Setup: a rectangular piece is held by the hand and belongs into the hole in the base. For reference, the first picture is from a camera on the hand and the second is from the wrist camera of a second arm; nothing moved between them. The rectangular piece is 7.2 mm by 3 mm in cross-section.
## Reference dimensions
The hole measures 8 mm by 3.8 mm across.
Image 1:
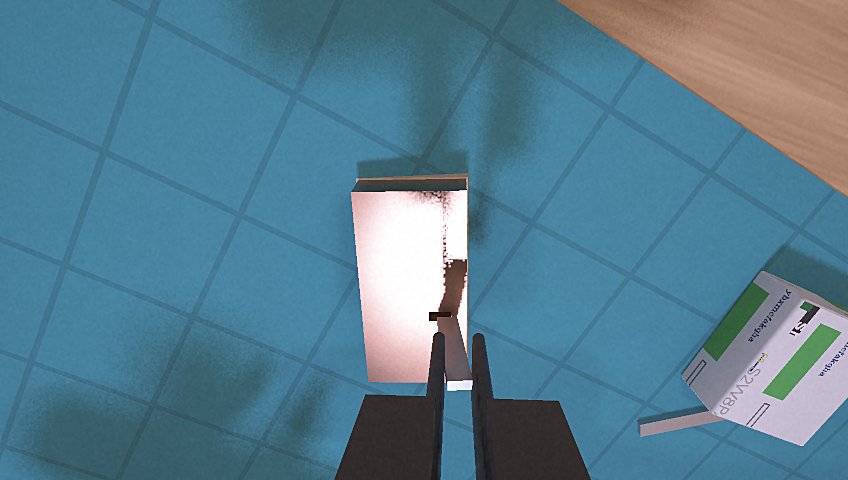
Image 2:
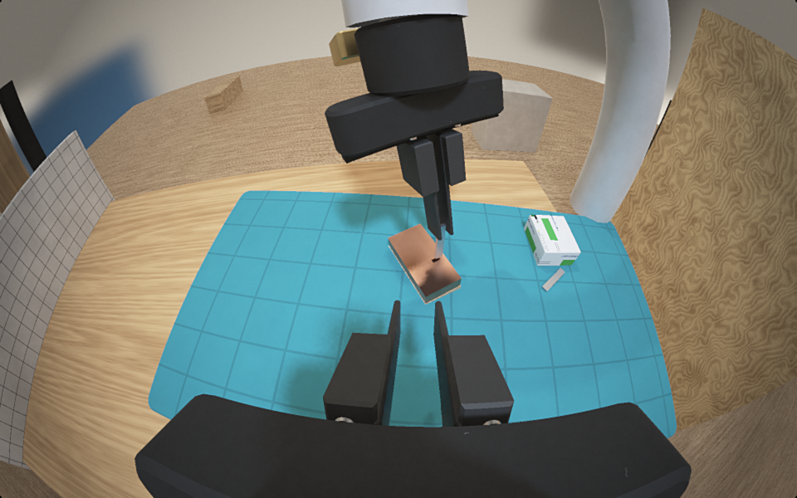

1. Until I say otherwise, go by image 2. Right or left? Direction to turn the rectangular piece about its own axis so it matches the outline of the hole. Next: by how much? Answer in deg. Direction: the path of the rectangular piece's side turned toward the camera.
right, 1°
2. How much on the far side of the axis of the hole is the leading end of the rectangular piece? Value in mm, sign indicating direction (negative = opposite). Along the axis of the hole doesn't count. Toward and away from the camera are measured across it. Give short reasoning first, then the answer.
Image 2: tip at [438, 256], hole at [435, 259]
Image 1: tip at [447, 320], hole at [439, 316]
Let g be the gap along the axis, d the offset away from image 2's camera, and s the offset to the right in image 2
s ≈ 2.2 mm
In image 2 it looks 3.0 mm out along the axis: 0.56 g + 0.83 d - 0.01 s = 3.0
In image 1 it looks 1.3 mm out along the axis: 0.53 g - 0.74 d + 0.42 s = 1.3
Solving: g = 3.0 mm, d = 1.6 mm
Answer: 1.6
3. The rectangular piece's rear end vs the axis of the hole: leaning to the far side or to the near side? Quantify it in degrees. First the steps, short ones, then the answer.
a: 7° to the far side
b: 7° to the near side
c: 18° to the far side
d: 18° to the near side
If it were straight, the rectangular piece would be seen about 35° from end-on
It's seen about 42° from end-on
Its rear end leans 42 - 35 = 7° to the far side, so its tip points to the near side
Answer: a
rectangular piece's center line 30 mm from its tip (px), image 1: [456, 366]
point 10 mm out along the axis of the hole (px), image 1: [439, 332]
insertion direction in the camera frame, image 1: [0.05, -0.40, 0.92]
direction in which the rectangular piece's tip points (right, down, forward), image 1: [-0.05, -0.31, 0.95]
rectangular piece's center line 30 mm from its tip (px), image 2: [440, 233]
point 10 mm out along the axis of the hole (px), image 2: [436, 253]
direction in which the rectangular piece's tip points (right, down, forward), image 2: [0.03, 0.69, 0.73]
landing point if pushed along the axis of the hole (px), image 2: [438, 258]
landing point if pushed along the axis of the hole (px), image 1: [447, 316]
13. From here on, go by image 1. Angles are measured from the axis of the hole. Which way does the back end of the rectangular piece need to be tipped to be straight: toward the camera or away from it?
The back end needs to be tipped away from the camera.
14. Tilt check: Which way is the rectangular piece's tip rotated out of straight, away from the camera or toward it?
The tip is rotated 5° away from the camera.
